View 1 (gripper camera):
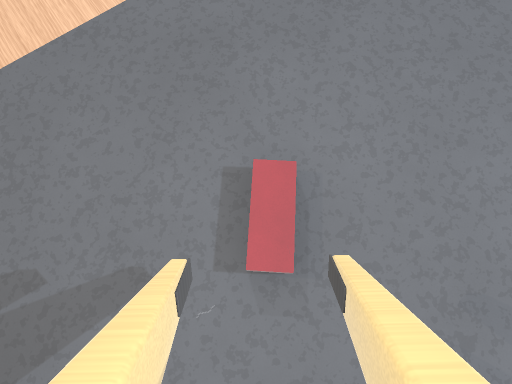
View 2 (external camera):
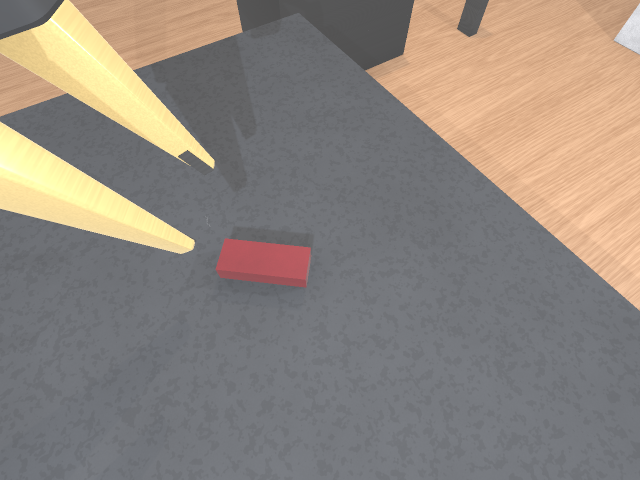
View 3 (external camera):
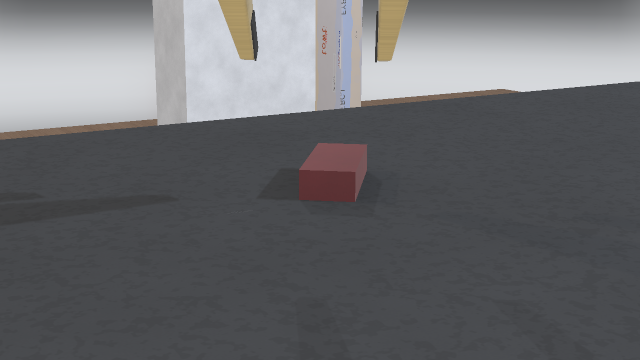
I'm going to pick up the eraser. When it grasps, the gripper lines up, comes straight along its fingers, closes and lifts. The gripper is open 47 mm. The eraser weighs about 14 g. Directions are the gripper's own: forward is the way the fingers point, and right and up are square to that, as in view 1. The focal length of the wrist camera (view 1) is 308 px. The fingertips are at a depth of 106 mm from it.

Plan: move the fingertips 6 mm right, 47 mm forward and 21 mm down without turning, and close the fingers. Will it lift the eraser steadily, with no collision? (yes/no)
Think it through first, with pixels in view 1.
Open fingertips: (225, 252) and (318, 250)
Their height above the table: 10 mm
Way in: clear.
The fingers overlap it by 6 mm from their tips.
Width at the pads: 23 mm
Once gripped, the pads press on it head-on.
Weight: about 14 g
Center of mass: (272, 215)
The pads can hold that.
Answer: yes

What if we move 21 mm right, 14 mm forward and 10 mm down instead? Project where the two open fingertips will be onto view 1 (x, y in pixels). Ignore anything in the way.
(253, 270) and (371, 267)

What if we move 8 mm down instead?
(193, 288) and (327, 285)

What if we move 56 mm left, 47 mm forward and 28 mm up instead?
(84, 162) and (186, 159)

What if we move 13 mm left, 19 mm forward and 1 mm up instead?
(168, 241) and (284, 238)

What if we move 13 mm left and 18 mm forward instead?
(167, 244) and (285, 241)

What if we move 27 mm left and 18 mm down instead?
(122, 313) and (251, 310)

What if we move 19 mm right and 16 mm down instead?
(249, 306) and (380, 303)

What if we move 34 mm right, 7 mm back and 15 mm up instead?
(292, 234) and (446, 230)
